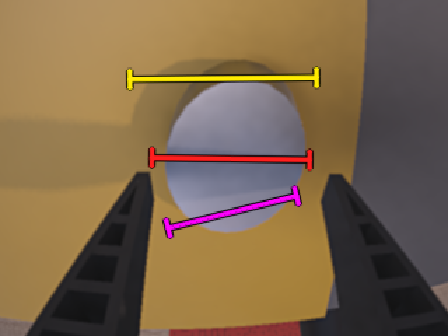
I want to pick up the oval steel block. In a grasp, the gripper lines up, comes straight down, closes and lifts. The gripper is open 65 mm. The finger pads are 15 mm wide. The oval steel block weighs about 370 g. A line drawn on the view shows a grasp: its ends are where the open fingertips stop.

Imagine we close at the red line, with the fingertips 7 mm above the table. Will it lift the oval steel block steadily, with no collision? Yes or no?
Yes
